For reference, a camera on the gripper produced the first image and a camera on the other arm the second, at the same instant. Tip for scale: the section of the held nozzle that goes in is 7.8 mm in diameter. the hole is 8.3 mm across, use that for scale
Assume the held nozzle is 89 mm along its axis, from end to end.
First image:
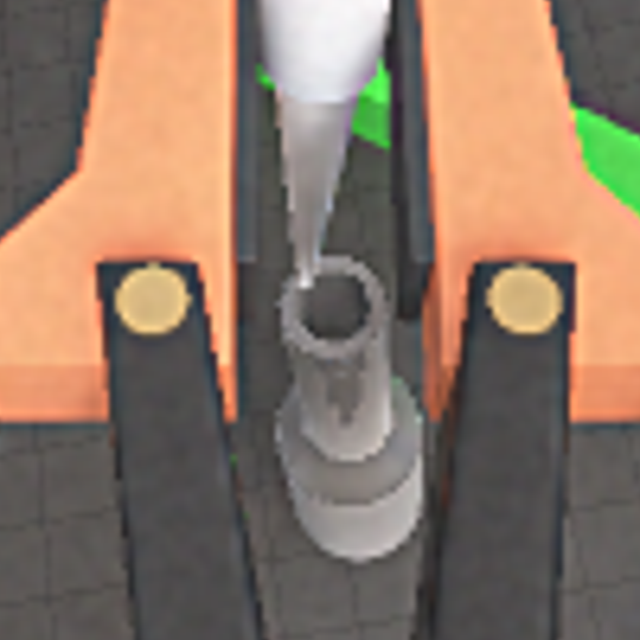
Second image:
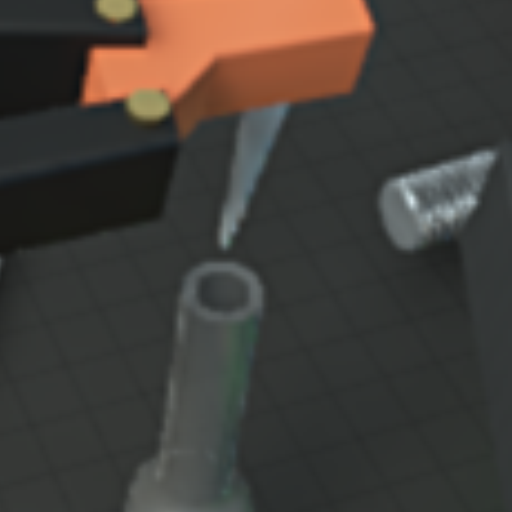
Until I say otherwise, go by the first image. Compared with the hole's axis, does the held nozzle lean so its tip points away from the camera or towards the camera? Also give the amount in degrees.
towards, 3°
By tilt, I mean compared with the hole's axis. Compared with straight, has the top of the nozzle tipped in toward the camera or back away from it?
It has tipped 3 degrees back away from the camera.
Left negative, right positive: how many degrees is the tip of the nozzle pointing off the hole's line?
-5°
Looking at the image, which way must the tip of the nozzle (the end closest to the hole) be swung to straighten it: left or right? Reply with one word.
right
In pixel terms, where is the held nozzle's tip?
[304, 281]
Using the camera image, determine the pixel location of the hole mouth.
[333, 306]
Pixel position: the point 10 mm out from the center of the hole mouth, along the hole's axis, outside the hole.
[329, 275]
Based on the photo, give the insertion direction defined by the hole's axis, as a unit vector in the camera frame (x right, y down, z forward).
[0.09, 0.46, 0.88]
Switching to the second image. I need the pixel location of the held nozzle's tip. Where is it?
[224, 241]
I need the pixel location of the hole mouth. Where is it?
[222, 291]
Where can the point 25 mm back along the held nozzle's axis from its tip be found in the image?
[258, 128]
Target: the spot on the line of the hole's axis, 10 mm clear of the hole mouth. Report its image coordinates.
[229, 246]
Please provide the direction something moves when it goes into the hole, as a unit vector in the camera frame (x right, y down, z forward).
[0.02, 0.65, 0.76]
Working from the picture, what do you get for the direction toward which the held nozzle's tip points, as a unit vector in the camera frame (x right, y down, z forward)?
[-0.06, 0.60, 0.80]
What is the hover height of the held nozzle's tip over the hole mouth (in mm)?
8.1 mm
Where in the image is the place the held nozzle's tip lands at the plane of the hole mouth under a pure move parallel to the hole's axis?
[218, 278]
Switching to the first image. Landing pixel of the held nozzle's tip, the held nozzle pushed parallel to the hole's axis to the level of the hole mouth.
[309, 305]
